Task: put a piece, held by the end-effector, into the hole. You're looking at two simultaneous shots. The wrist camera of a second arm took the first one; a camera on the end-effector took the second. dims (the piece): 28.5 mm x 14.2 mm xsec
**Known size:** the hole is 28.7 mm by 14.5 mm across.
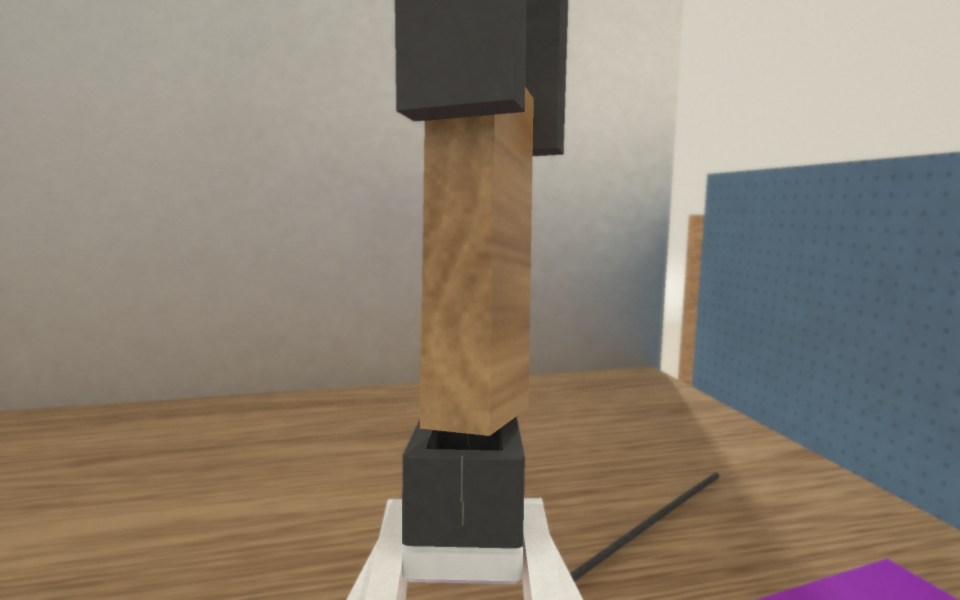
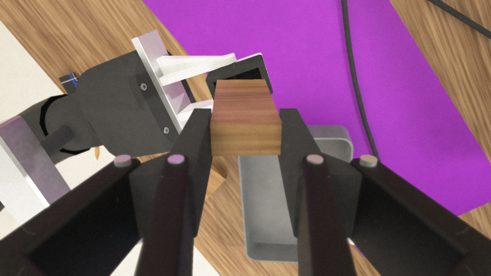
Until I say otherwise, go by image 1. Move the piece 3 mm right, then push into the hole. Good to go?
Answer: Not yet. That move goes the wrong way. Tilt the piece's back end 3° closer to the camera, pivoting on its tip. Twist it 19° counterclockwise, as seen from its back end. Shift the piece 3 mm left. Then push it straight in.
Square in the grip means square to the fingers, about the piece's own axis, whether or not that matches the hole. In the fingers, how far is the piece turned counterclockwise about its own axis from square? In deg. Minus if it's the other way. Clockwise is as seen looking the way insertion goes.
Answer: 0
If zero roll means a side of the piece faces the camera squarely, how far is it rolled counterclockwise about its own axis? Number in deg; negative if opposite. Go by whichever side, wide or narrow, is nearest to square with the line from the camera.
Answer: -19
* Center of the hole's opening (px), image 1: [467, 428]
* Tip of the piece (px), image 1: [479, 416]
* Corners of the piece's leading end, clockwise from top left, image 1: [419, 428], [471, 402], [528, 407], [489, 435]
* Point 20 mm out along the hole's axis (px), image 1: [468, 334]
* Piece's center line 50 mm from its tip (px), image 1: [483, 182]
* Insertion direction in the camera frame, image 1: [-0.02, 1.00, 0.05]
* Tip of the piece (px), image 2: [241, 91]
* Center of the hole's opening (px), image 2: [239, 86]
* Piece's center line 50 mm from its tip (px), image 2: [244, 120]
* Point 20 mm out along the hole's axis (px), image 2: [238, 96]
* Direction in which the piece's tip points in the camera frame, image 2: [-0.04, -0.40, 0.91]
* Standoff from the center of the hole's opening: 2 mm
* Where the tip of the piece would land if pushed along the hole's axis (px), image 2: [241, 90]
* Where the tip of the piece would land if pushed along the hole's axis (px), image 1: [479, 428]
